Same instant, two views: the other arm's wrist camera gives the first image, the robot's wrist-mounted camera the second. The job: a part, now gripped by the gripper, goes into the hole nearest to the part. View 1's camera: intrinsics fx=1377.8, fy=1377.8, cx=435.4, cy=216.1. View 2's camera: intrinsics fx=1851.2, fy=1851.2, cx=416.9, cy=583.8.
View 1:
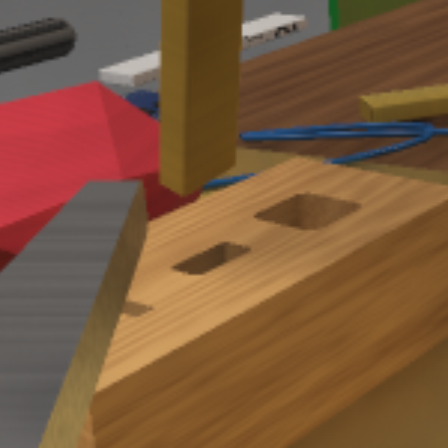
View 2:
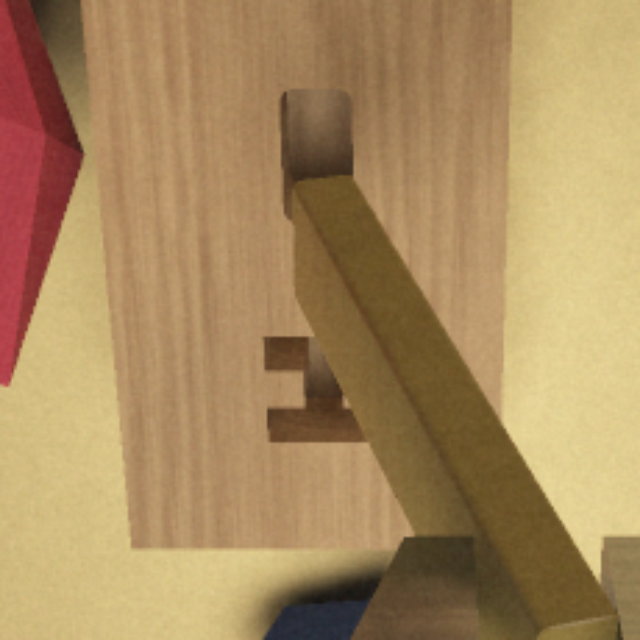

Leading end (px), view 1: [197, 173]
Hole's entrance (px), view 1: [212, 258]
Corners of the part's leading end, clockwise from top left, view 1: [156, 182], [210, 150], [237, 165], [184, 198]
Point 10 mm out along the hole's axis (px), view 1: [207, 213]
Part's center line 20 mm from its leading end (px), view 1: [200, 90]
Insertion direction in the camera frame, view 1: [0.04, 0.93, 0.36]
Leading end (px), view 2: [323, 238]
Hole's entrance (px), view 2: [317, 157]
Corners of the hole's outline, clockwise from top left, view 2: [278, 89], [351, 89], [354, 223], [283, 223]
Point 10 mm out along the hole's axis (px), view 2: [313, 184]
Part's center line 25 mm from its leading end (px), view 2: [385, 350]
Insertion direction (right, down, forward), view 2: [0.00, -0.52, 0.86]
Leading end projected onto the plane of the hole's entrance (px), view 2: [330, 181]
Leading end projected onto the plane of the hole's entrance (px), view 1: [207, 264]
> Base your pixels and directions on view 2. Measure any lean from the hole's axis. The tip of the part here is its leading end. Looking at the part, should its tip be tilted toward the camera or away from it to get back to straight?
away
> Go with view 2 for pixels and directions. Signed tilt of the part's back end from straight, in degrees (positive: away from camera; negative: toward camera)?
+5.8°
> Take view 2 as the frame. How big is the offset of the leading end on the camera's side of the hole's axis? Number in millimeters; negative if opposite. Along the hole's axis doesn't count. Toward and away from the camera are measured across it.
-2.8
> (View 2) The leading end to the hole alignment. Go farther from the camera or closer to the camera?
Closer
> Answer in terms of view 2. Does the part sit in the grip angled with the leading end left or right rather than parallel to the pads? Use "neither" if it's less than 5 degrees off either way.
Left
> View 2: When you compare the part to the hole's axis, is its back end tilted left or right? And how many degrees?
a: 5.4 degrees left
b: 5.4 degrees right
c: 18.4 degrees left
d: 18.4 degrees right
d
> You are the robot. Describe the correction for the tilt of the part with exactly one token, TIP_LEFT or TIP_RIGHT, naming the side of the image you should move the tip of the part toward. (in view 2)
TIP_RIGHT
